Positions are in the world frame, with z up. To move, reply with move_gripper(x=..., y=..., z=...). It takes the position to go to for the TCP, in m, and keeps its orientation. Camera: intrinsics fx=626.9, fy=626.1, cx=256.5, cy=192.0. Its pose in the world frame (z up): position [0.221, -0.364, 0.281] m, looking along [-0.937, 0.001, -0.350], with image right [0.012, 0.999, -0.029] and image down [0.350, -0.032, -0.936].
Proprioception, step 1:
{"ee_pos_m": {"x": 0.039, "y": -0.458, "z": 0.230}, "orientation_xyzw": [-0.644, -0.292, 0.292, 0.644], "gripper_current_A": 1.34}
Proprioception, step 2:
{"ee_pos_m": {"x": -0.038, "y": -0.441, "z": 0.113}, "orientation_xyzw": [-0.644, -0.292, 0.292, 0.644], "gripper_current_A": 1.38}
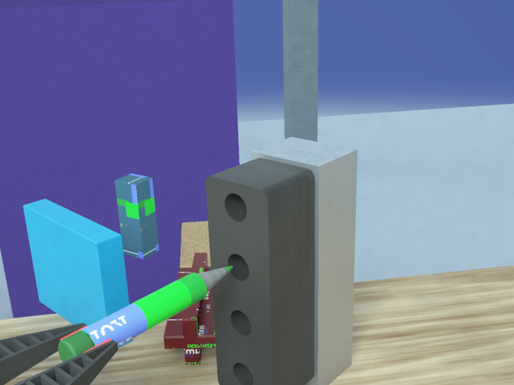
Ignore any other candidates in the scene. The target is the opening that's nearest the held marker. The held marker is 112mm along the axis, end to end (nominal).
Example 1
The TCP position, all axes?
{"x": -0.038, "y": -0.441, "z": 0.113}

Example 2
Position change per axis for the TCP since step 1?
{"x": -0.077, "y": 0.017, "z": -0.117}
